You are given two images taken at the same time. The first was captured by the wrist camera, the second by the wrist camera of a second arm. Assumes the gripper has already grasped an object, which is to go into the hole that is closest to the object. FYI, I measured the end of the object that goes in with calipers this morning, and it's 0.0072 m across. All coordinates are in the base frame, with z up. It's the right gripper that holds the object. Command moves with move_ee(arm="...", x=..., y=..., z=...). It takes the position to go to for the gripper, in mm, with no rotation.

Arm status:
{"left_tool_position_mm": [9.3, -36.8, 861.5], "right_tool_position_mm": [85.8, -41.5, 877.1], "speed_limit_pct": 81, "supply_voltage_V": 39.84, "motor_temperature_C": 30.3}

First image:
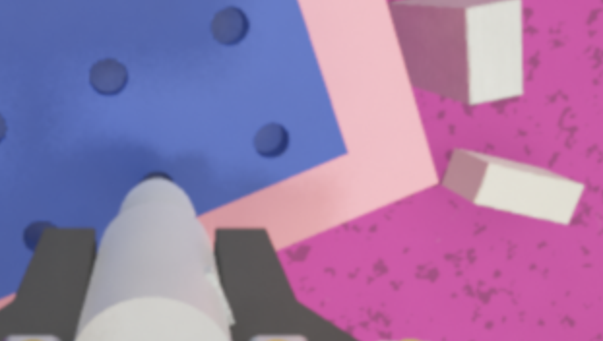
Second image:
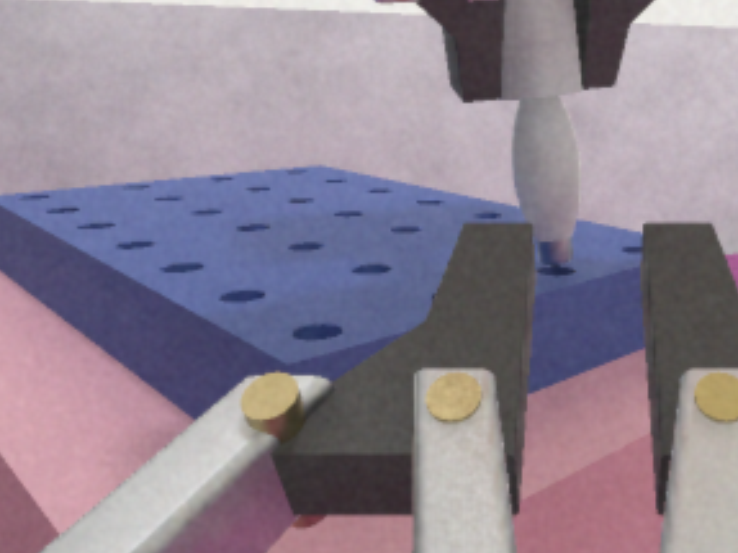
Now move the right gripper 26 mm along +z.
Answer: move_ee(arm="right", x=85.8, y=-41.5, z=903.1)
